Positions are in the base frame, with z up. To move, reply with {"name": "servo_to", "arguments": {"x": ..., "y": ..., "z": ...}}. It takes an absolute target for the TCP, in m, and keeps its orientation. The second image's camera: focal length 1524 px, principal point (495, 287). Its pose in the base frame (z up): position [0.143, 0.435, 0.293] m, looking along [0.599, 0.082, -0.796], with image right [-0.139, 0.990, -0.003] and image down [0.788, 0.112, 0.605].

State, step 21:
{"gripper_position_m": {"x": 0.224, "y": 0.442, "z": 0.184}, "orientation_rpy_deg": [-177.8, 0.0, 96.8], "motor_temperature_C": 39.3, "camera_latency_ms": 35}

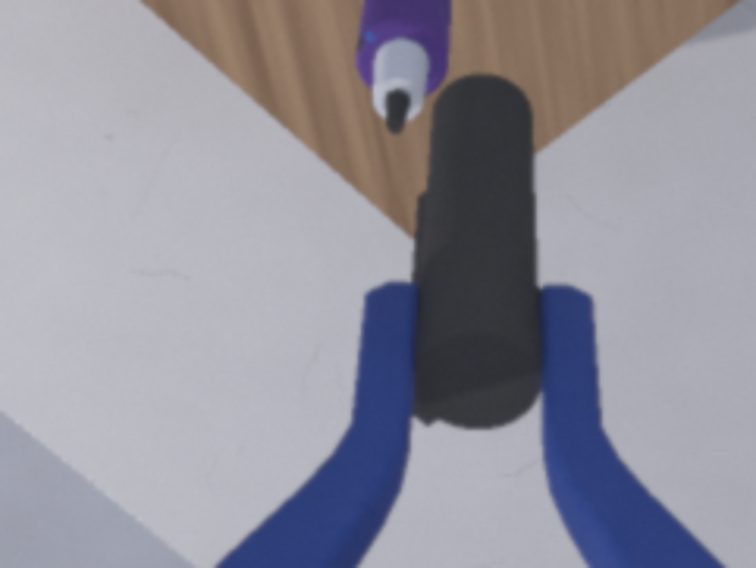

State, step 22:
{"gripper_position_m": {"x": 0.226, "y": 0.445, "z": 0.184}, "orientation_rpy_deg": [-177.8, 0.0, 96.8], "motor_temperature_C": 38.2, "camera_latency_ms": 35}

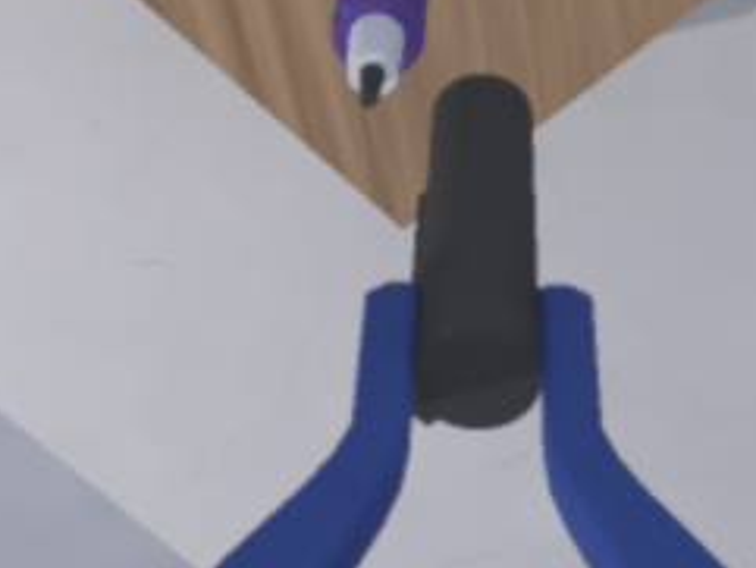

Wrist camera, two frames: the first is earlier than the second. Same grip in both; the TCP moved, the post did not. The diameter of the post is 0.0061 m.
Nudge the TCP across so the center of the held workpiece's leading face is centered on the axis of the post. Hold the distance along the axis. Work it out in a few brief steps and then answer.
Now at {"x": 0.226, "y": 0.445, "z": 0.184}
Move by {"x": 0.000, "y": -0.012, "z": 0.000}
x: 0.226 + 0.000 = 0.226
y: 0.445 - 0.012 = 0.433
z: 0.184 + 0.000 = 0.184
Answer: {"name": "servo_to", "arguments": {"x": 0.226, "y": 0.433, "z": 0.184}}
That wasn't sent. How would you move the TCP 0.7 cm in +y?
{"name": "servo_to", "arguments": {"x": 0.226, "y": 0.452, "z": 0.184}}
